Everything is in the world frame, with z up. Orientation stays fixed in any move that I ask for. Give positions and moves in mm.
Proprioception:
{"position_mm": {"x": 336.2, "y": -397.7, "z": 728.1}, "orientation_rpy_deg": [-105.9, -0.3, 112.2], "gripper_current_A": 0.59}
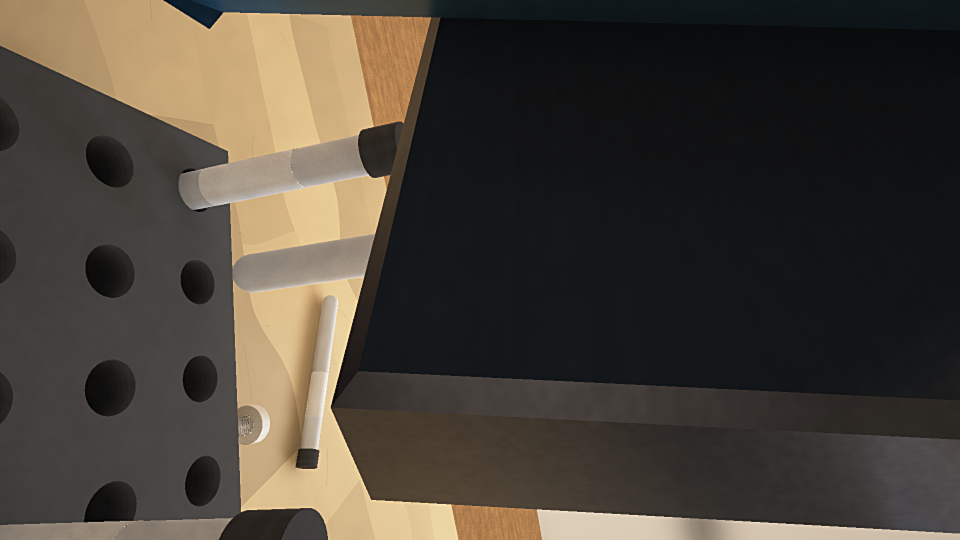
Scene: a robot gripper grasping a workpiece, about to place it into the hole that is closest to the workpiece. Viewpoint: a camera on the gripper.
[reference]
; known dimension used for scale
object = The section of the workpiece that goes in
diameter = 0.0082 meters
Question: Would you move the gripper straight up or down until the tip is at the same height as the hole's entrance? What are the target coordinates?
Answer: {"x": 336.2, "y": -397.7, "z": 719.1}

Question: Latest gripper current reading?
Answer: 0.59 A
